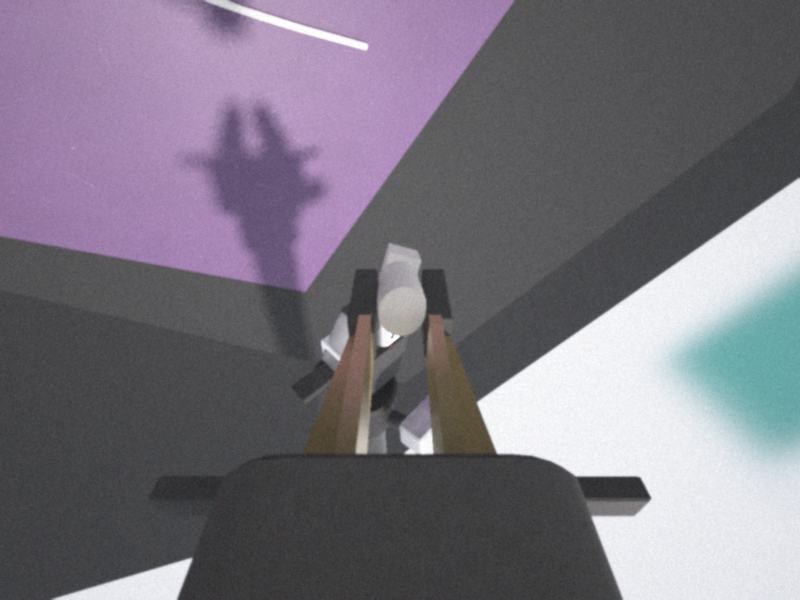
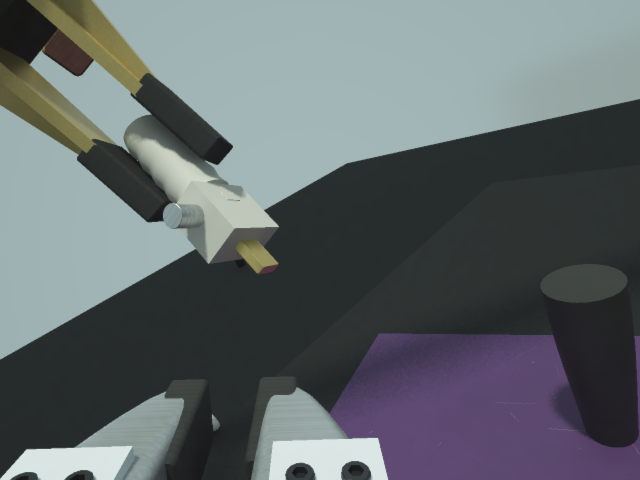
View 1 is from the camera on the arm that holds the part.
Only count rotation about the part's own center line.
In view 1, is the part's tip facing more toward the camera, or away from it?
Away
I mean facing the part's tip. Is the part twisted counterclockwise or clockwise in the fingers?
Counterclockwise
